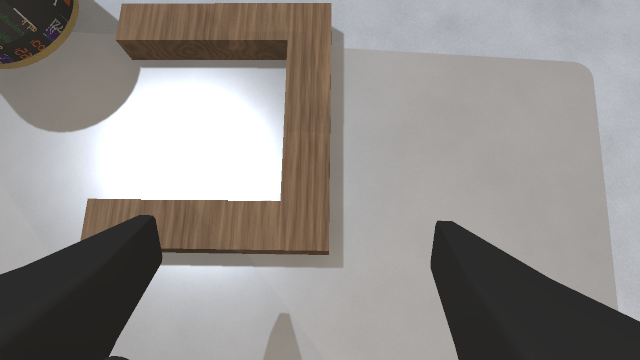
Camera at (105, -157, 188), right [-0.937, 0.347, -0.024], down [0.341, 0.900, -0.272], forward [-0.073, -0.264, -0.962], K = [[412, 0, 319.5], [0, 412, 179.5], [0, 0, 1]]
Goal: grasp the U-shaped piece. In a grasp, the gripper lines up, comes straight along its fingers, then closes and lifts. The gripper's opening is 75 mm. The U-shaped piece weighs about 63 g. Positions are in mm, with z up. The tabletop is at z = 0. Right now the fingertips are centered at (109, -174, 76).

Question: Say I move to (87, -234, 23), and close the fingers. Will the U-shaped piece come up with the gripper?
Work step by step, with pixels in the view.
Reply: Open fingertips: (220, 110) and (391, 112)
Their height above the table: 23 mm
Way in: clear.
Between the pads: nothing. They close 1 mm short of it.
Answer: No

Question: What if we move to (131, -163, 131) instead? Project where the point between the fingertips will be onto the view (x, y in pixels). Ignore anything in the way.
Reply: (131, 321)
